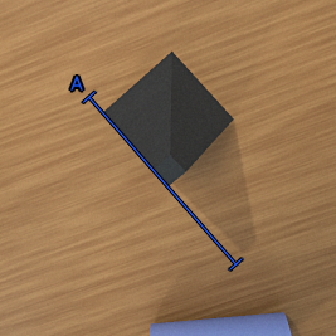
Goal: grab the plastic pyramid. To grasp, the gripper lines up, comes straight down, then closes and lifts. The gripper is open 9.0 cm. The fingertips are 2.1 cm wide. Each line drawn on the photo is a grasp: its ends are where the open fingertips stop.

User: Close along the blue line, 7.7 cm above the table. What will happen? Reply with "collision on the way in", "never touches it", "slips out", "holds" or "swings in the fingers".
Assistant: never touches it
